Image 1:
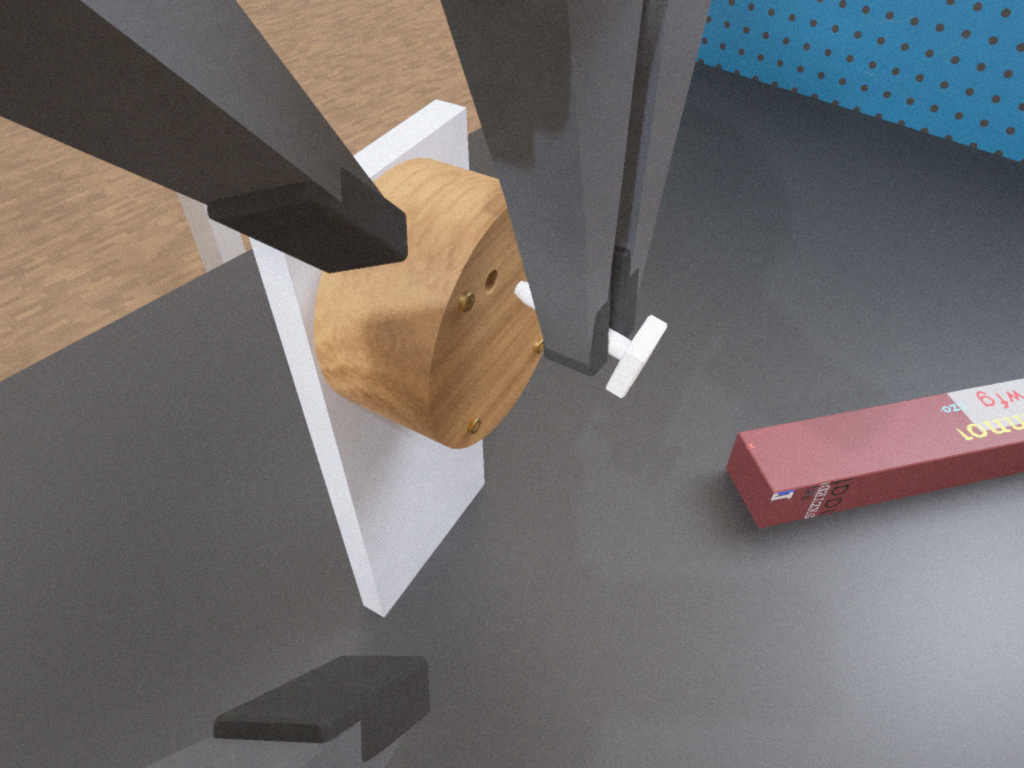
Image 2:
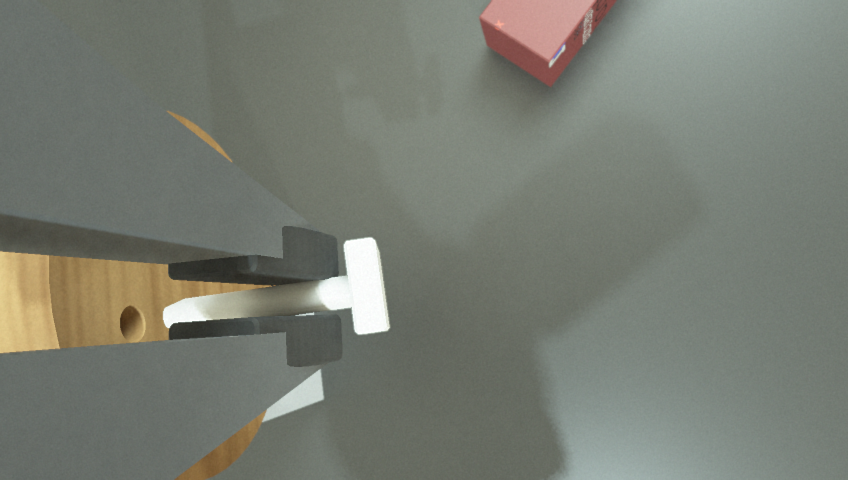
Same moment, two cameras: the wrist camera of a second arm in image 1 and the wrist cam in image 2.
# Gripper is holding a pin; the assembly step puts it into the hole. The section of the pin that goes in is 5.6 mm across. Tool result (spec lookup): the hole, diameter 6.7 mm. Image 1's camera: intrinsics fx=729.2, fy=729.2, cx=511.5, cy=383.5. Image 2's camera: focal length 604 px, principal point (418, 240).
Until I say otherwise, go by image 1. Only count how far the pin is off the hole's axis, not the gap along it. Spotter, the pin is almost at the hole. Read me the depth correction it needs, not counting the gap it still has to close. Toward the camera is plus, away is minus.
-0.9 mm
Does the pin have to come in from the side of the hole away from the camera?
No
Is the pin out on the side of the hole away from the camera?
No
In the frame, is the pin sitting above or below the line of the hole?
Above
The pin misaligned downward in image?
No
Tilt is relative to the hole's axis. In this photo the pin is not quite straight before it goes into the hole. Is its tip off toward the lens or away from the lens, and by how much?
Toward the lens, 10.0°
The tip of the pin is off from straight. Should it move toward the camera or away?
away
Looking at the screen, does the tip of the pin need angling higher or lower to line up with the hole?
Lower
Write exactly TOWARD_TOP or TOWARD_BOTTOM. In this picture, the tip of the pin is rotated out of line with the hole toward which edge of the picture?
TOWARD_TOP
